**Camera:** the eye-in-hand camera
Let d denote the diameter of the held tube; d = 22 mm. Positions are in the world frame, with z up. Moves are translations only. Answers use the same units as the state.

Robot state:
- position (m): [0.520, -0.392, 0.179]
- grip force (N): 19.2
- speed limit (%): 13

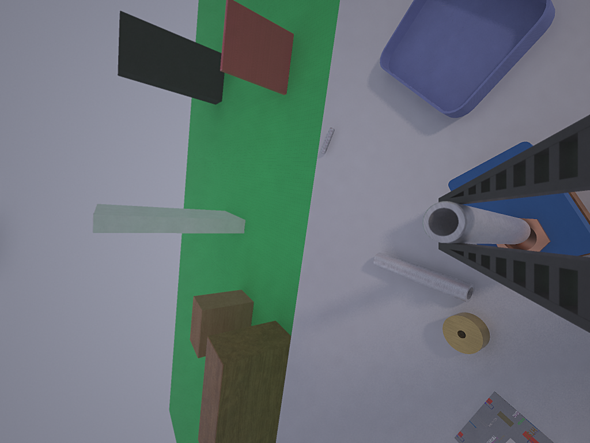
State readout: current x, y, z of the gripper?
[0.520, -0.392, 0.179]
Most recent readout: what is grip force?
19.2 N
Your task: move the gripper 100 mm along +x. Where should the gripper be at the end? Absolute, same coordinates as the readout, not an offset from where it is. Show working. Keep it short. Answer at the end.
Now at [0.520, -0.392, 0.179]
Move by [0.100, 0.000, 0.000]
x: 0.520 + 0.100 = 0.620
y: -0.392 + 0.000 = -0.392
z: 0.179 + 0.000 = 0.179
So: [0.620, -0.392, 0.179]
